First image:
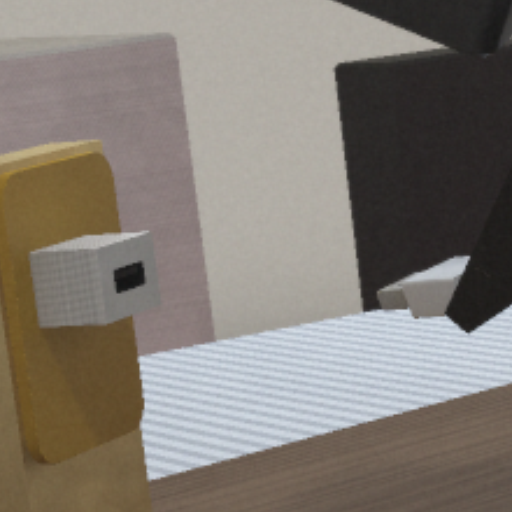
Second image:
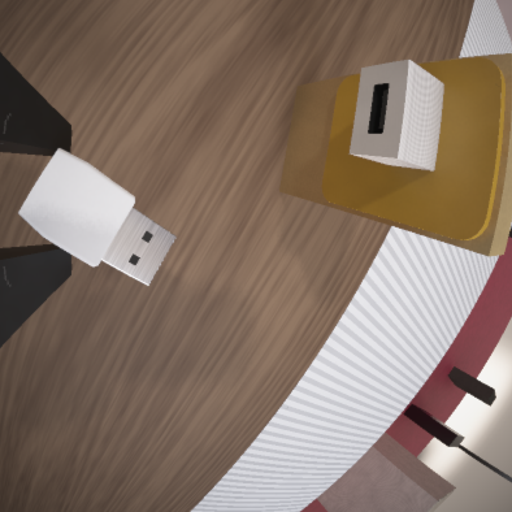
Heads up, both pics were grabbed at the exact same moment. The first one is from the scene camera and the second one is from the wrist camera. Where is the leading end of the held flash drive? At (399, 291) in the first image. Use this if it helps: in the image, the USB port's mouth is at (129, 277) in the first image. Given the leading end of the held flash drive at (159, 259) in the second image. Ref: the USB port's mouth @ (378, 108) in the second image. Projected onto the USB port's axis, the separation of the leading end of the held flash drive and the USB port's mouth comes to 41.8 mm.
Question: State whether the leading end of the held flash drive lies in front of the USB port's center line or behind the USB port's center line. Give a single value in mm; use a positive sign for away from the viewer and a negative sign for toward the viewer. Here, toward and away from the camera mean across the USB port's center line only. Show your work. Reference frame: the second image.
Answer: The second image: tip at (159, 259), USB port at (378, 108)
The first image: tip at (399, 291), USB port at (129, 277)
Let g be the gap along the axis, d the offset away from the second image's camera, and s the offset downward in the second image
s ≈ 40.6 mm
In the second image it looks 27.3 mm out along the axis: 0.7 g + 0.66 d - 0.27 s = 27.3
In the first image it looks 6.2 mm across the axis (down is positive): 0.99 d - 0.17 s = 6.2
Solving: g = 42.2 mm, d = 13.2 mm
Answer: 13.2
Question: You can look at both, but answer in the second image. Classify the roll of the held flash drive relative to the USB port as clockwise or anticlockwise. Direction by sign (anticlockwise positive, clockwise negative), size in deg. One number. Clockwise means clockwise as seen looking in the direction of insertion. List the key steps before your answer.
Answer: Across its tip, its midline runs from (145, 283) to (173, 234)
Matched to the USB port, that would run from (144, 281) to (175, 235)
So it's rolled about 10° anticlockwise
Answer: 10
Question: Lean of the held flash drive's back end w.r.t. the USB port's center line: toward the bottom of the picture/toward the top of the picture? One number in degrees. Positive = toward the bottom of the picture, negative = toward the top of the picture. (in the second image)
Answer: -29
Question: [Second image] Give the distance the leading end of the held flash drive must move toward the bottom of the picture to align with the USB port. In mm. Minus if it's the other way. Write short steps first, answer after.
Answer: Tip at (159, 259), USB port at (378, 108)
Gap along the axis ≈ 41.8 mm
Pushed straight in, it lands at (317, 261)
Its miss has a component of 164.7 px toward the bottom of the picture
Scale that way ≈ 4.06 px/mm
Offset = 164.7 / 4.06 = 40.6 mm
Answer: -40.6
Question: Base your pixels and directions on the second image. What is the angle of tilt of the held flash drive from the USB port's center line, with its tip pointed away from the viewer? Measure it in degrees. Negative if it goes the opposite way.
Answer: 8
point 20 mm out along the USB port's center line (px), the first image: (214, 272)
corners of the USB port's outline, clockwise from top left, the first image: (113, 270), (142, 260), (145, 284), (116, 294)
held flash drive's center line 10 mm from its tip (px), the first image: (427, 288)
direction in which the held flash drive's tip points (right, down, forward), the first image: [-0.60, -0.02, 0.80]
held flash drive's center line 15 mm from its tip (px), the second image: (99, 222)
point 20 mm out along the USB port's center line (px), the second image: (312, 80)
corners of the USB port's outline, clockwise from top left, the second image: (374, 84), (389, 82), (383, 134), (367, 133)
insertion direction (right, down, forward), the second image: [0.88, 0.10, 0.47]
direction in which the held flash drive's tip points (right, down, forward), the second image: [0.63, 0.54, 0.55]
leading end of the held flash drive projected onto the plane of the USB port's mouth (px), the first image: (228, 300)
